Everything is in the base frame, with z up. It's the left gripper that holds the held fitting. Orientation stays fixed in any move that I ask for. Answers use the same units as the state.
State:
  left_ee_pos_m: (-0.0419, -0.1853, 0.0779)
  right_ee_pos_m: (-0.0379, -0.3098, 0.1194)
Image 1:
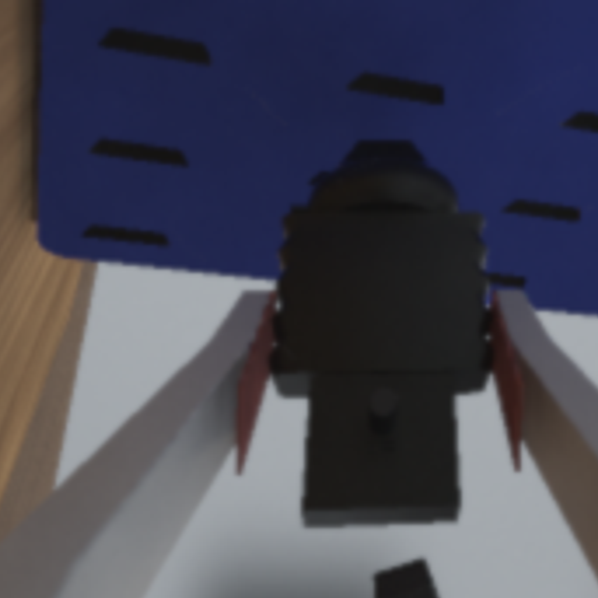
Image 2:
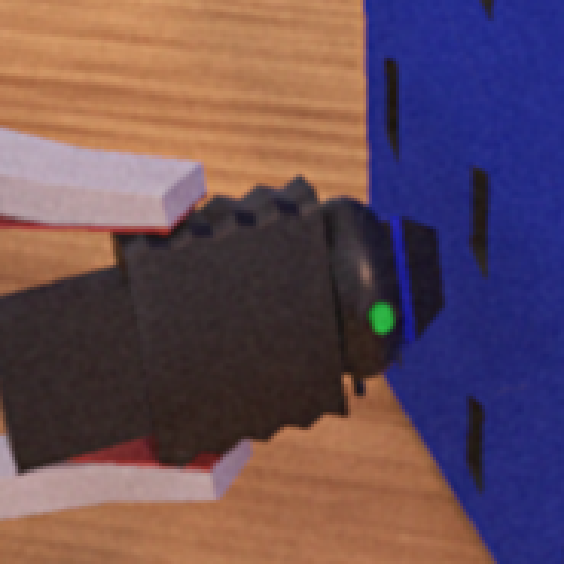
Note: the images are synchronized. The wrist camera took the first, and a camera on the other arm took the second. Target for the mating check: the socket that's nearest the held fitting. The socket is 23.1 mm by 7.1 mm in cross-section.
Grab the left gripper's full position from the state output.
(-0.0419, -0.1853, 0.0779)
